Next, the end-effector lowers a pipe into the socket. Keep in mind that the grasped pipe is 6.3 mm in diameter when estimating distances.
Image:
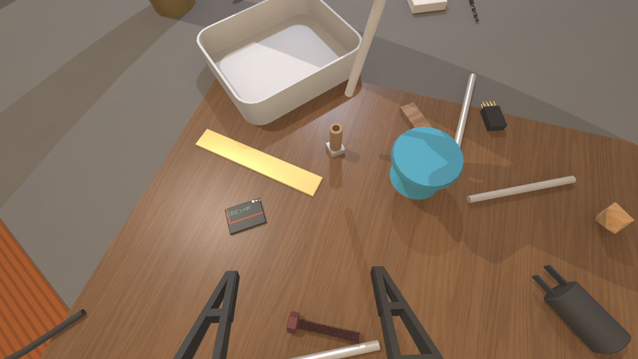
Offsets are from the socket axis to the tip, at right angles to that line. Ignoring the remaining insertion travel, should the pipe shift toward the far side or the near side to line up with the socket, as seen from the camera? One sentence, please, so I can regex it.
It should shift toward the near side.
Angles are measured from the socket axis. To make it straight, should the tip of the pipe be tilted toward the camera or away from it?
The tip should be tilted 5° away from the camera.
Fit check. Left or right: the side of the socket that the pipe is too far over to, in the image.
Right
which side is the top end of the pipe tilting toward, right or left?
right
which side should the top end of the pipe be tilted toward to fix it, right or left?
left
